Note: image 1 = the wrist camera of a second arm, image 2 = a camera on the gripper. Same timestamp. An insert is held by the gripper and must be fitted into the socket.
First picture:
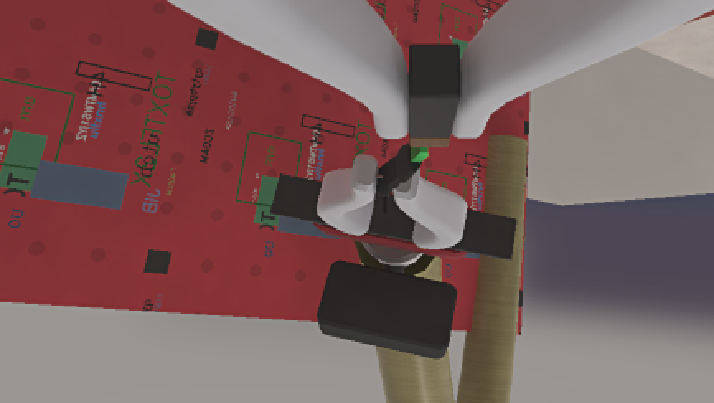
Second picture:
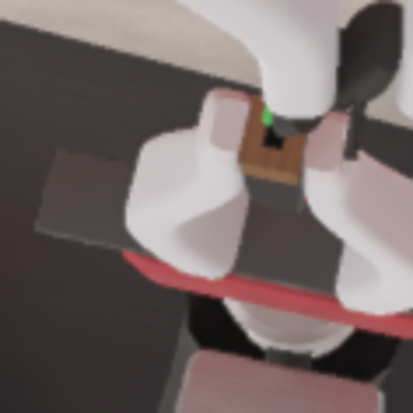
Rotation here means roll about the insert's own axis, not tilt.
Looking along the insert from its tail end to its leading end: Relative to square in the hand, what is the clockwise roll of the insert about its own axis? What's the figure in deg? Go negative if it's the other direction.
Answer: +9
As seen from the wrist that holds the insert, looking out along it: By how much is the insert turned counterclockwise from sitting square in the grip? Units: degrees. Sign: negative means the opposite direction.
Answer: -9
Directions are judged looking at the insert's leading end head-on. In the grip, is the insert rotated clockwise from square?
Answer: no
